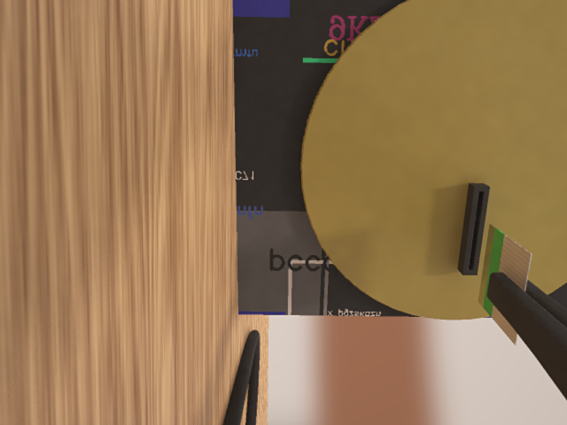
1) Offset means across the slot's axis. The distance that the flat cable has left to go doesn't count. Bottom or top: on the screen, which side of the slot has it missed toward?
bottom
